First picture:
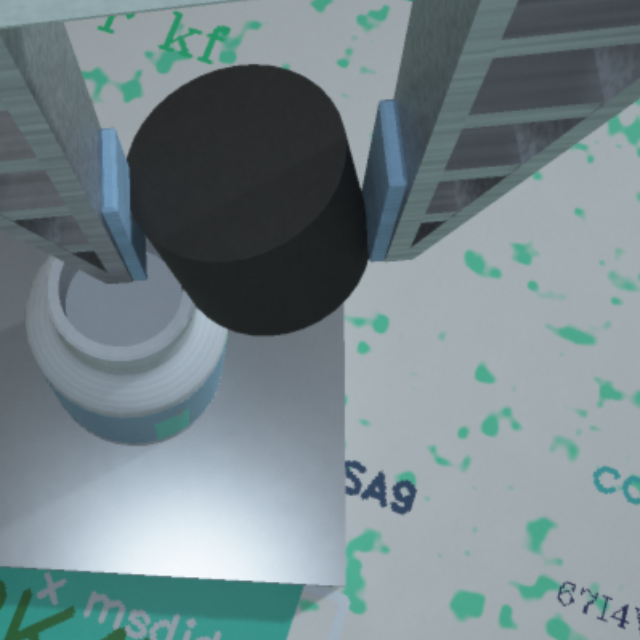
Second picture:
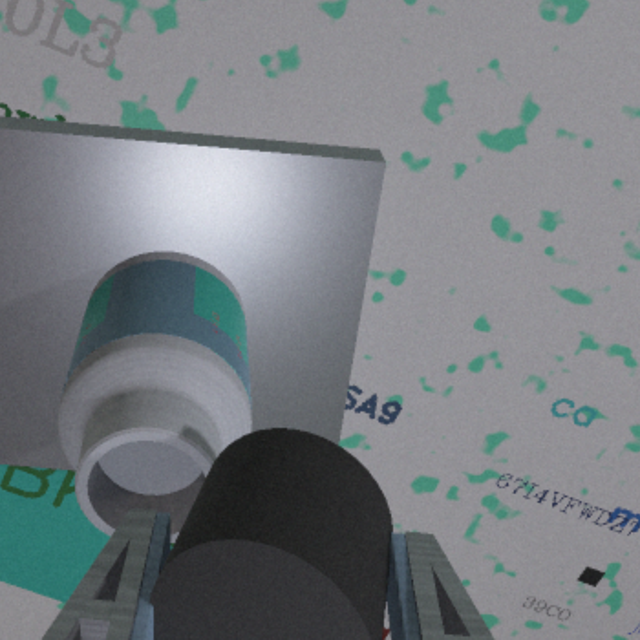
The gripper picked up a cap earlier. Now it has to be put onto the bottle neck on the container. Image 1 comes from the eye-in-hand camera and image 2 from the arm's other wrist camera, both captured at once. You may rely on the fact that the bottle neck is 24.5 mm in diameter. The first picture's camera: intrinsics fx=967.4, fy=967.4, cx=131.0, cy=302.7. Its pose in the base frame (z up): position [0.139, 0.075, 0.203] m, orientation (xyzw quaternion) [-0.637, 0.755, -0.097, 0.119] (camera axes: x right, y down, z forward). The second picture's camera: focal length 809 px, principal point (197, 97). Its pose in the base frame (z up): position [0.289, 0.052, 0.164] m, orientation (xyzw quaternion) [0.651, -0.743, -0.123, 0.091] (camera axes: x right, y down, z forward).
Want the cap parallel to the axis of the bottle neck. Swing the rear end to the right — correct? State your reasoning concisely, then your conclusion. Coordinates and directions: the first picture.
Leading end at (272, 246)
20 mm back along its center line: (241, 180)
If it were straight, that would be at (284, 193)
The difference has a component of 43.1 px to the left
At about 7.52 px/mm, that's 43.1 / 7.52 = 5.7 mm
Its rear end leans asin(5.7 / 20) = 17° that way, so its leading end points to the right
Answer: yes
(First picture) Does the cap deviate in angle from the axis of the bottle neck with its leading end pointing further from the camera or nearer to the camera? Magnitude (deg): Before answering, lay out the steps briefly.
Leading end at (272, 246)
20 mm back along its center line: (241, 180)
If it were straight, that would be at (284, 193)
The difference has a component of 15.1 px further from the camera
At about 6.86 px/mm, that's 15.1 / 6.86 = 2.2 mm
Its rear end leans asin(2.2 / 20) = 6° that way, so its leading end points nearer to the camera
Answer: 6° nearer
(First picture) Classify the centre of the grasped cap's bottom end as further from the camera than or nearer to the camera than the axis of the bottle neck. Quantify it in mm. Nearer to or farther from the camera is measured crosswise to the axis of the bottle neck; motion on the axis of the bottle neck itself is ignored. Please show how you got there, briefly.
The first picture: leading end at (272, 246), bottle neck at (120, 286)
The second picture: leading end at (295, 515), bottle neck at (147, 490)
Let g be the gap along the axis, d the offset away from the first picture's camera, and s the offset to the right in the first picture
s ≈ 23.5 mm
In the first picture it looks 1.1 mm out along the axis: 0.32 g + 0.92 d - 0.22 s = 1.1
In the second picture it looks 1.3 mm out along the axis: 0.69 g - 0.72 d - 0.03 s = 1.3
Solving: g = 7.3 mm, d = 4.3 mm
Answer: 4.3 mm further
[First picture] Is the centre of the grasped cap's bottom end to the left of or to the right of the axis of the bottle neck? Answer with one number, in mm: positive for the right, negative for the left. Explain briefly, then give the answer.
Leading end at (272, 246), bottle neck at (120, 286)
Gap along the axis ≈ 7.5 mm
Pushed straight on, it lands at (268, 263)
Its miss has a component of 147.4 px to the right
Scale that way ≈ 6.26 px/mm
Offset = 147.4 / 6.26 = 23.5 mm
Answer: 23.5
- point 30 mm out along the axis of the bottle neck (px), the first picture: (105, 213)
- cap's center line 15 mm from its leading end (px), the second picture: (275, 586)
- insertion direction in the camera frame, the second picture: [0.02, -0.30, 0.95]
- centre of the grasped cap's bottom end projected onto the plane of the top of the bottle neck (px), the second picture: (291, 479)
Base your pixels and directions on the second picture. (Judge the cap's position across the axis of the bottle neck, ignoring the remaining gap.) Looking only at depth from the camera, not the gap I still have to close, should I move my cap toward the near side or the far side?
Toward the far side.
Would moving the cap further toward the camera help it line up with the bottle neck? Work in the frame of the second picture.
No
